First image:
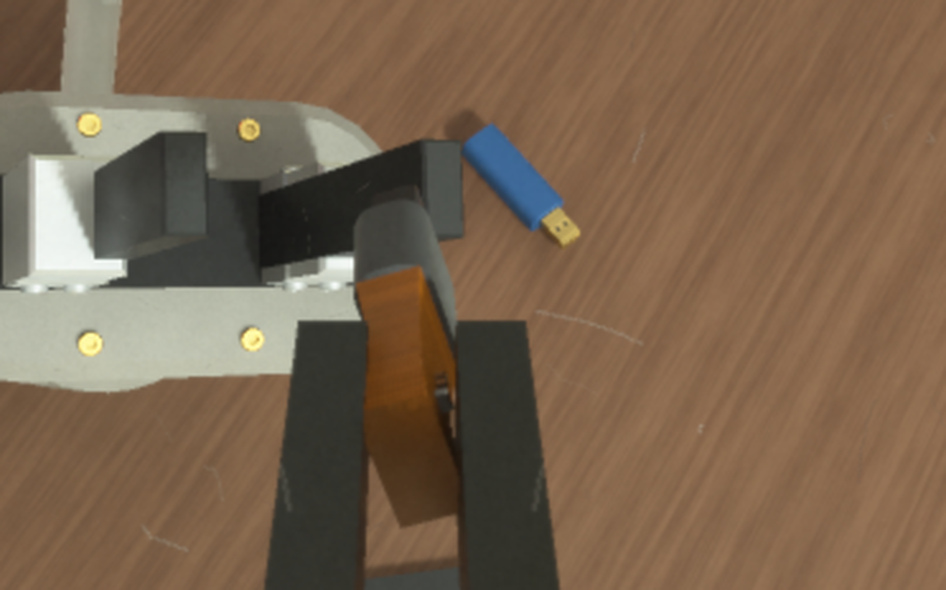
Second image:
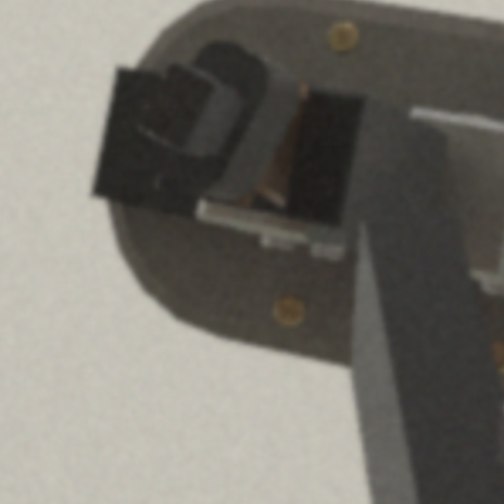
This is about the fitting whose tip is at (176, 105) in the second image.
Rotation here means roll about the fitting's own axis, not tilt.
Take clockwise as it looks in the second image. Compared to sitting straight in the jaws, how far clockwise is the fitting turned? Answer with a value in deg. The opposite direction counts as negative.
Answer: 17.3
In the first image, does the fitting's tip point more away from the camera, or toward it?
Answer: Away
